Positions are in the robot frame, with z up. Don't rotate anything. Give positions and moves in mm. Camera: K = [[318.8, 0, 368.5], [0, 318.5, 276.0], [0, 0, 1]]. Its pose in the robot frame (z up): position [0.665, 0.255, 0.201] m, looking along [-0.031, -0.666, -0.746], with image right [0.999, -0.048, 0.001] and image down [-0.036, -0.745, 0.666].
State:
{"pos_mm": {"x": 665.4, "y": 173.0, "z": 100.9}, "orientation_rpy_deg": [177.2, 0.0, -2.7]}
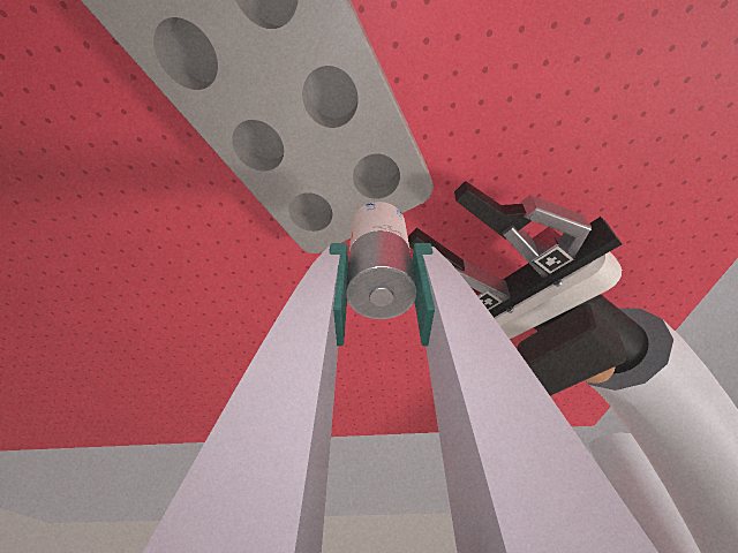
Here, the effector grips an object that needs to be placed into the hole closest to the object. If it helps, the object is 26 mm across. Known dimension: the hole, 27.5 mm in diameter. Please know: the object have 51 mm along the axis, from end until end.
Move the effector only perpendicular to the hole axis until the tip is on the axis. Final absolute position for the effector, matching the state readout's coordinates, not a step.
{"x": 665.4, "y": 177.5, "z": 100.9}
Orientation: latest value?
[177.2, 0.0, -2.7]
